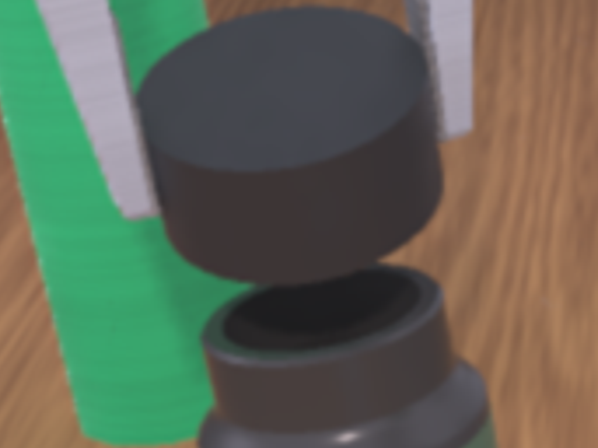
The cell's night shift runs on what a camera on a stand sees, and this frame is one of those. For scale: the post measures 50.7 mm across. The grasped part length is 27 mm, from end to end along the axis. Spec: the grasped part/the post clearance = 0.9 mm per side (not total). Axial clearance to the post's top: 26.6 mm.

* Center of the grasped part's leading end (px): (304, 197)
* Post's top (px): (321, 309)
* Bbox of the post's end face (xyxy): [204, 262, 437, 359]
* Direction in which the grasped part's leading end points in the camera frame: [0.07, 0.78, 0.62]
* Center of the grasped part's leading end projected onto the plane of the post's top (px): (328, 318)
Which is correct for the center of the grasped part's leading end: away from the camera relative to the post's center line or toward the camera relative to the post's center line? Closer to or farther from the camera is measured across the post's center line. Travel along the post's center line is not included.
Toward
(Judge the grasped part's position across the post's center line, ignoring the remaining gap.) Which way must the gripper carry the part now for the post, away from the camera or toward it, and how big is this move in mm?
Away from the camera, 5.9 mm.
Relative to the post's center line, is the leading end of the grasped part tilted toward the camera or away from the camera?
Away
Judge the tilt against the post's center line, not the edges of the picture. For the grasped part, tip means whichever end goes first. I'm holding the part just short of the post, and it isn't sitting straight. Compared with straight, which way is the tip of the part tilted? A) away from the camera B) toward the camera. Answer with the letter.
A
